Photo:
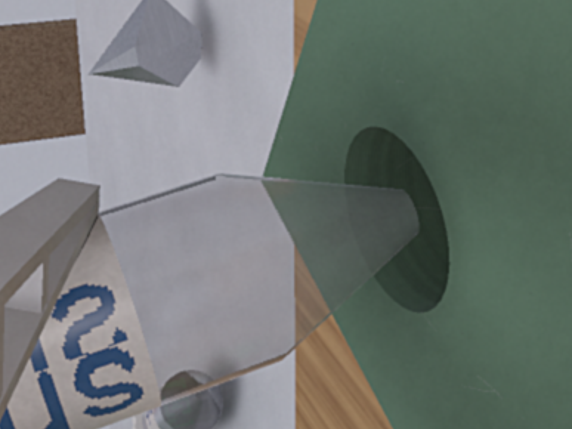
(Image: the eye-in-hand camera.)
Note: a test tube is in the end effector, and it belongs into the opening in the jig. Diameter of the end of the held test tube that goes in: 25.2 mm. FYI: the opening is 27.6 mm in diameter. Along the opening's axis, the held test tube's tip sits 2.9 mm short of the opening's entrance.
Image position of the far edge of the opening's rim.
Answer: (353, 233)
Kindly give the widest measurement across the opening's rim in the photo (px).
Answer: 193 px
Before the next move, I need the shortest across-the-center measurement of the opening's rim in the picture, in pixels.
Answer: 90 px
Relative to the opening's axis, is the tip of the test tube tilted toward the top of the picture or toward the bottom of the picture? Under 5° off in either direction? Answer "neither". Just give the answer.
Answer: neither
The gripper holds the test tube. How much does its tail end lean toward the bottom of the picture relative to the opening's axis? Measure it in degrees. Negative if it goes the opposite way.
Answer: +1
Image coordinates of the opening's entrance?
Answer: (393, 220)
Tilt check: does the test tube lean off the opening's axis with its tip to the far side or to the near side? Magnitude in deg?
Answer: near side, 10°
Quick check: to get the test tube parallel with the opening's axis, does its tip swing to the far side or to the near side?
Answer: far side
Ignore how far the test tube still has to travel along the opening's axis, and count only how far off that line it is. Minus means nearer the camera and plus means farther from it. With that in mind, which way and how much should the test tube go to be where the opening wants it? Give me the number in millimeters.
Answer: +10.3 mm
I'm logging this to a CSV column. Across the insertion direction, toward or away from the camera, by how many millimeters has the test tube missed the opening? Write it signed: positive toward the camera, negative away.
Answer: 10.3
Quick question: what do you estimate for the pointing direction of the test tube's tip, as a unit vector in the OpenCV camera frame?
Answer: [0.92, -0.30, 0.26]
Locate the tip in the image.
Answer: (408, 212)
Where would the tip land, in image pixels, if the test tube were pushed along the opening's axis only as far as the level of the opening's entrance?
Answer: (426, 206)
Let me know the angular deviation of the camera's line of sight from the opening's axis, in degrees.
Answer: 62°
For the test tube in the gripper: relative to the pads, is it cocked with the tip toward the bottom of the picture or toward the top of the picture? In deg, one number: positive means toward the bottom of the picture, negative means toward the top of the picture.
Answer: -17
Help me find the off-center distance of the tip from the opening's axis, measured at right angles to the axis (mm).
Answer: 10.3 mm
